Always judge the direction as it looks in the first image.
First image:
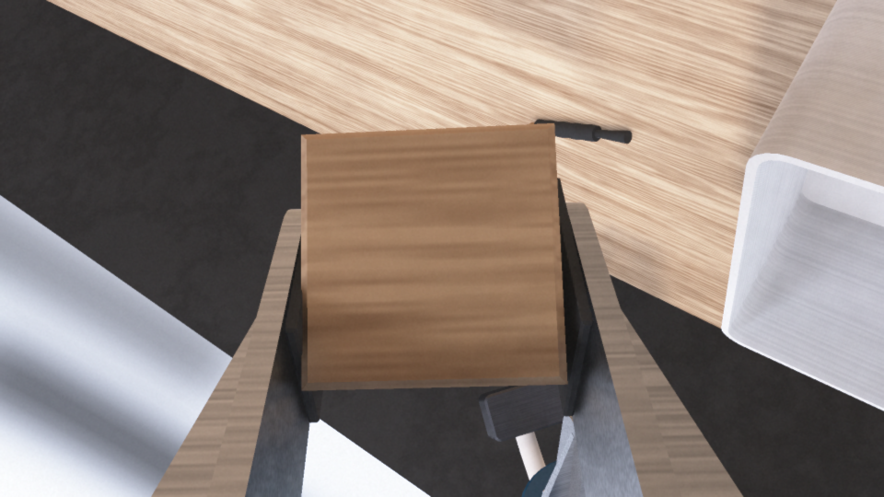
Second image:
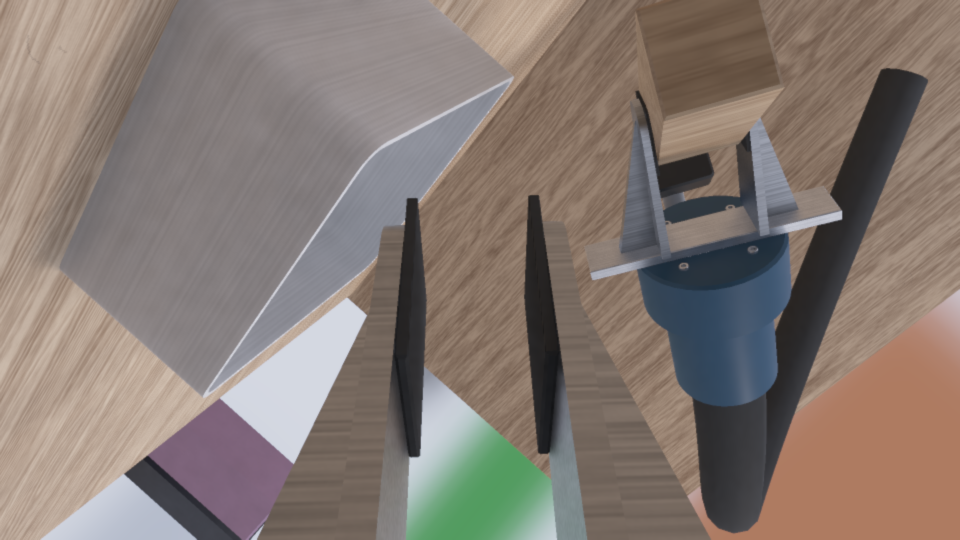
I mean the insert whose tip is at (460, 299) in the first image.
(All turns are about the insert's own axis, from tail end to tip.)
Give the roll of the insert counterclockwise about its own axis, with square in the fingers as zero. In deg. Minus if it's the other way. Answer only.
0.2
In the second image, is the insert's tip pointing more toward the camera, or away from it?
toward
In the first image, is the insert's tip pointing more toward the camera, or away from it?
away
